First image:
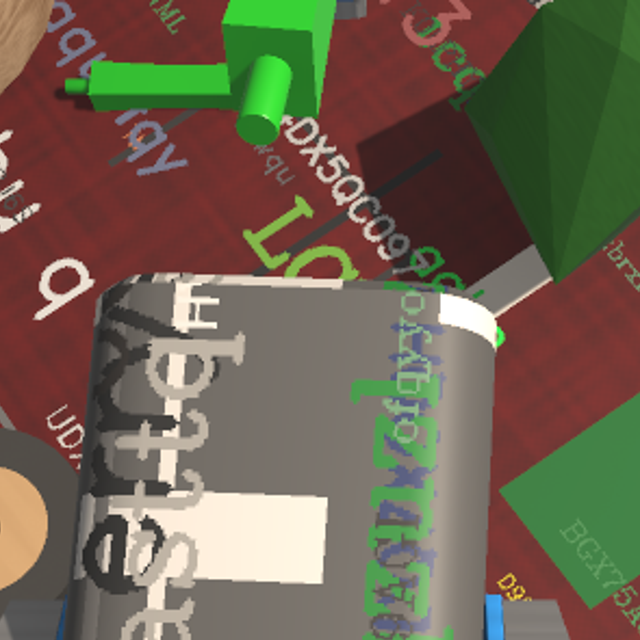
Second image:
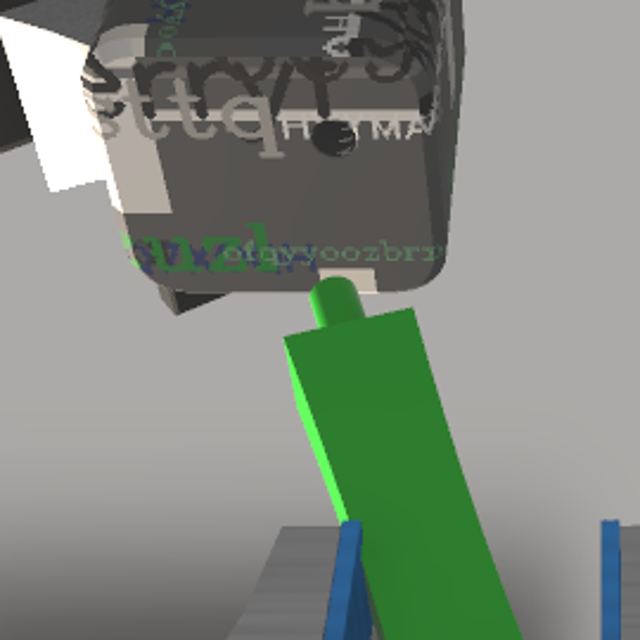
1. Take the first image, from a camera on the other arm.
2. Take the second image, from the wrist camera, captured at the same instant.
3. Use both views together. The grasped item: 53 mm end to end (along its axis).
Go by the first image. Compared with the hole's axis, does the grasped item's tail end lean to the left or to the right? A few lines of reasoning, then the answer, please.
Tip at (256, 130)
10 mm back along its center line: (277, 47)
If it were straight, that would be at (265, 20)
The difference has a component of 13.6 px to the right
At about 11.97 px/mm, that's 13.6 / 11.97 = 1.1 mm
Its tail end leans asin(1.1 / 10) = 6° that way, so its tip points to the left
So: Right
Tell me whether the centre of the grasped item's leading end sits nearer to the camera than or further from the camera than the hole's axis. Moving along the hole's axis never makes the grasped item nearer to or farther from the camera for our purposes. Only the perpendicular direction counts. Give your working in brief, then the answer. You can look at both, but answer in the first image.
The first image: tip at (256, 130), hole at (260, 375)
The second image: tip at (332, 293), hole at (334, 138)
Let g be the gap along the axis, d the offset away from the first image's camera, and s the offset to the right in the first image
s ≈ -1.8 mm
In the first image it looks 19.9 mm out along the axis: 0.94 g - 0.33 d = 19.9
In the second image it looks 1.8 mm across the axis (right is positive): 0.92 d + 0.4 s = 1.8
Solving: g = 22.1 mm, d = 2.7 mm
So: Further
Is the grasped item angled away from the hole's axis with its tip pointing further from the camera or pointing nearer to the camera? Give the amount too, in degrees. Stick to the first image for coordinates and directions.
18° nearer
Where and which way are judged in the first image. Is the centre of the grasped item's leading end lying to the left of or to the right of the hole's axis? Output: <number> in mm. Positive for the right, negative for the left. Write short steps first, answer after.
Tip at (256, 130), hole at (260, 375)
Gap along the axis ≈ 22.1 mm
Pushed straight in, it lands at (236, 385)
Its miss has a component of 23.0 px to the left
Scale that way ≈ 12.88 px/mm
Offset = 23.0 / 12.88 = 1.8 mm
So: -1.8
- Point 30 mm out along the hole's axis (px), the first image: (287, 27)
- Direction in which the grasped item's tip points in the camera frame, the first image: [-0.13, 0.85, -0.50]
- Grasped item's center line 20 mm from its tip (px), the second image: (399, 493)
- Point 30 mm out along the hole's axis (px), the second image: (290, 389)
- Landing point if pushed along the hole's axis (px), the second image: (360, 116)
